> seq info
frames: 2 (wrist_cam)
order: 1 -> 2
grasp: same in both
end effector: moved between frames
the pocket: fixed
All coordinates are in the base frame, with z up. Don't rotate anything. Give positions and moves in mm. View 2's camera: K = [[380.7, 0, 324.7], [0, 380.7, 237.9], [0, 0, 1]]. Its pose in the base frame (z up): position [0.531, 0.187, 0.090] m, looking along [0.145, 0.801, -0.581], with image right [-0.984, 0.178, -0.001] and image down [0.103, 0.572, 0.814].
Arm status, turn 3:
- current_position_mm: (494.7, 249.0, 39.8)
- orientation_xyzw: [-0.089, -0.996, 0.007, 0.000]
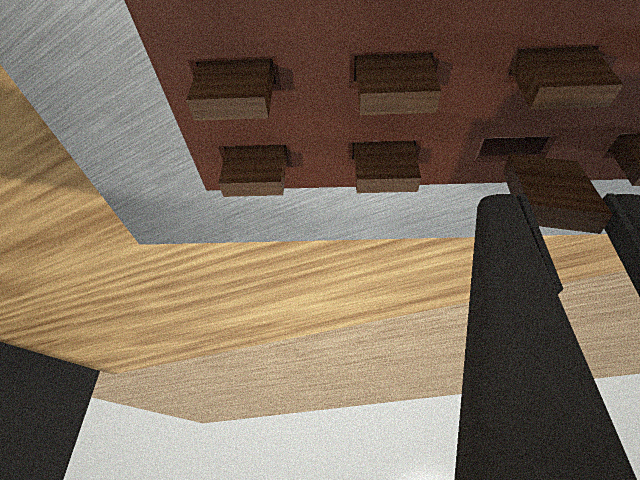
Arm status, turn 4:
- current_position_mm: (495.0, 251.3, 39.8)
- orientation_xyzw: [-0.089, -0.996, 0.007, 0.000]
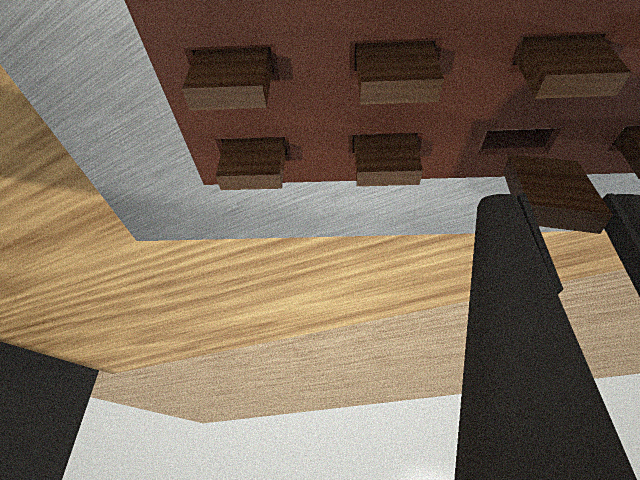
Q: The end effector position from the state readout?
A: (495.0, 251.3, 39.8)
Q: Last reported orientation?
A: [-0.089, -0.996, 0.007, 0.000]
